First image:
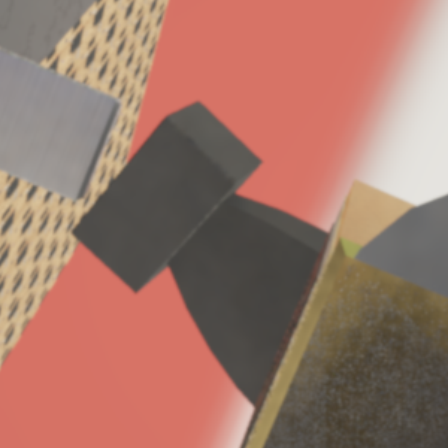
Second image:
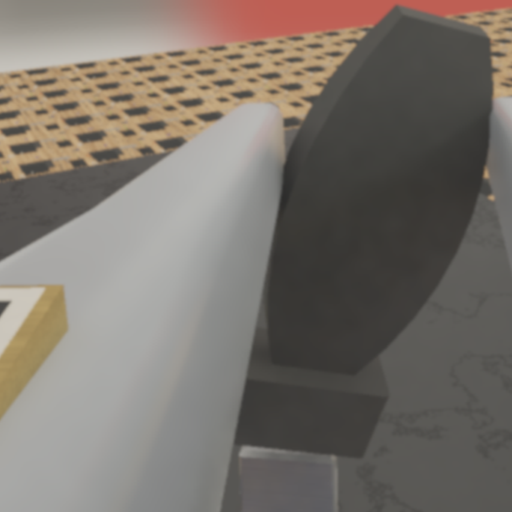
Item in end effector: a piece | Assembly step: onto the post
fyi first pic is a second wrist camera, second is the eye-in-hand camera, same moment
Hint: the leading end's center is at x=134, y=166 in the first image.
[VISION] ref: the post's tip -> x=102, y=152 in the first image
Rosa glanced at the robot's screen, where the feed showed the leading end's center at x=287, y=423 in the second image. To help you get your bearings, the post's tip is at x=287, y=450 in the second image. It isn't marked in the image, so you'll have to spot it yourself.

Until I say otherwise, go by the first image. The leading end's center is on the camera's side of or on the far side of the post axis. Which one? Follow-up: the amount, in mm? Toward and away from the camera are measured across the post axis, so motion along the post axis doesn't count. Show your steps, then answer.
The first image: leading end at x=134, y=166, post at x=102, y=152
The second image: leading end at x=287, y=423, post at x=287, y=450
Let g be the gap along the axis, d the offset away from the first image's camera, and s the offset downward in the first image
s ≈ 0.1 mm
In the first image it looks 4.6 mm out along the axis: 0.98 g + 0.18 d = 4.6
In the second image it looks 3.8 mm out along the axis: 0.8 g + 0.56 d - 0.21 s = 3.8
Solving: g = 4.7 mm, d = 0.2 mm
Answer: Far side, 0.2 mm

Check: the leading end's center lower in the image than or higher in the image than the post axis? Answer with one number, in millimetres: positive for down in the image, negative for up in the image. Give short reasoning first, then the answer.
Leading end at x=134, y=166, post at x=102, y=152
Gap along the axis ≈ 4.7 mm
Pushed straight on, it lands at x=102, y=152
Its miss has a component of 0.7 px down in the image
Scale that way ≈ 7.13 px/mm
Offset = 0.7 / 7.13 = 0.1 mm
Answer: +0.1

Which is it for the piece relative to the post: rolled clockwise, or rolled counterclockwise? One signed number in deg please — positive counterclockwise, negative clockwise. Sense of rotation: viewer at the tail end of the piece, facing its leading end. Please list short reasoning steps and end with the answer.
Across its leading end, its midline runs from x=88, y=221 to x=183, y=106
Matched to the post, that would run from x=76, y=227 to x=192, y=104
So it's rolled about 20° counterclockwise
Answer: +20

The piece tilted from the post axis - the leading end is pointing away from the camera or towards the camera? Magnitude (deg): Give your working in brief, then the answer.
If it were straight, the piece would be seen about 82° from end-on
It's seen about 81° from end-on
Its tail end leans 82 - 81 = 1° towards the camera, so its leading end points away from the camera
Answer: Away, 1°

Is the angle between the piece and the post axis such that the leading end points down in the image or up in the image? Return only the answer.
Up

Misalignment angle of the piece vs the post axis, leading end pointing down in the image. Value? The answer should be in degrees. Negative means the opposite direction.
-21

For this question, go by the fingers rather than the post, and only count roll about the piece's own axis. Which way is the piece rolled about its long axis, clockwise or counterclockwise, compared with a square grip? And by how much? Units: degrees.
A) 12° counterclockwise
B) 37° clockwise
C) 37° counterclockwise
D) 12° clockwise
A
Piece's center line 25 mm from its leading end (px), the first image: x=263, y=287
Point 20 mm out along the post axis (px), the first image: x=235, y=208
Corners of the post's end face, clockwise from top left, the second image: x=245, y=443, x=332, y=450, x=331, y=457, x=242, y=450
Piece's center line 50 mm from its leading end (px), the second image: x=391, y=154
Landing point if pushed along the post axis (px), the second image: x=288, y=450

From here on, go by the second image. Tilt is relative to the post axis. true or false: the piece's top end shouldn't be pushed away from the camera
false

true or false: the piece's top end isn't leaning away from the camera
true
